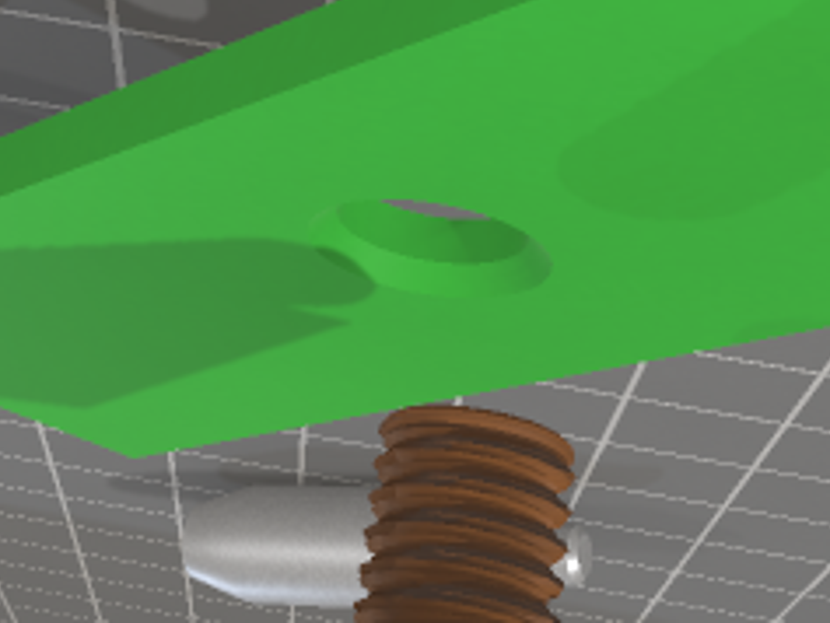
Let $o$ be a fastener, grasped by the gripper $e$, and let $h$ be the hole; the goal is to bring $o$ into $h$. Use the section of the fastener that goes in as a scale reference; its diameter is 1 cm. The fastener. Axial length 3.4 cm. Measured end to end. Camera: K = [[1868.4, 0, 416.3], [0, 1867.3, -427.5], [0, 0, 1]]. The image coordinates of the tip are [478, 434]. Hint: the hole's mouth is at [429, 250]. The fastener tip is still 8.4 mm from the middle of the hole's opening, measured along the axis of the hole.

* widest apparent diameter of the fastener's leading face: 194 px
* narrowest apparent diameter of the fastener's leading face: 53 px
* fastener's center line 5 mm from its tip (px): [465, 544]
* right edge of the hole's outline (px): [526, 265]
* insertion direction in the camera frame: [0.14, -0.75, 0.64]
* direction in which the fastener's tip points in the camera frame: [0.15, -0.77, 0.63]
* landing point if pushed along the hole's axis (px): [498, 265]

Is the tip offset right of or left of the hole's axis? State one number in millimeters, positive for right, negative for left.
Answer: +4

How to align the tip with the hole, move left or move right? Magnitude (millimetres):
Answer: 4 mm left

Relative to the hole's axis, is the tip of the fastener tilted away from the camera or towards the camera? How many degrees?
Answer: 1 degree towards

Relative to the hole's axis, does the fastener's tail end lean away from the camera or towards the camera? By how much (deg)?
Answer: 1 degree away
